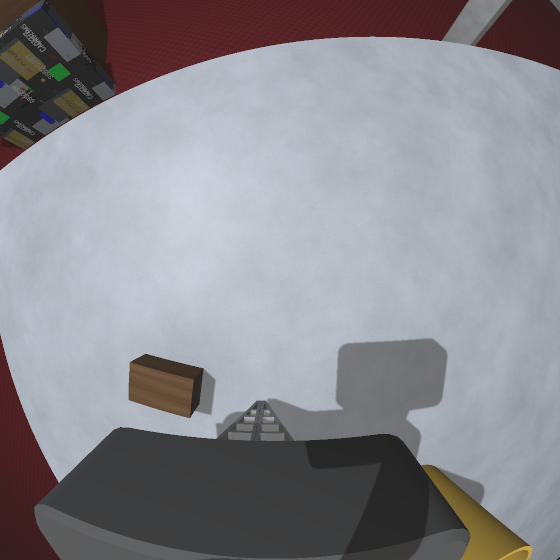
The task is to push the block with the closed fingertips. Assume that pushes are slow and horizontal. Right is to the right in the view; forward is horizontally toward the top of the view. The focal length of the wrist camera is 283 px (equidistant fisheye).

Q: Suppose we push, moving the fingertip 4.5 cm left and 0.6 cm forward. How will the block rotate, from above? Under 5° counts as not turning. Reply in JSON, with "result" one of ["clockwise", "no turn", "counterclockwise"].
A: {"result": "no turn"}

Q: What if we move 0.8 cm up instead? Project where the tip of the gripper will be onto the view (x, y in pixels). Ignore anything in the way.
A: (261, 414)

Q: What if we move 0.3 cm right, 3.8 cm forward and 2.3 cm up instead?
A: (263, 357)

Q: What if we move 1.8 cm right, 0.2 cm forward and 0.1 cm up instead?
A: (292, 406)

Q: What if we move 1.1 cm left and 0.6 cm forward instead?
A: (242, 399)
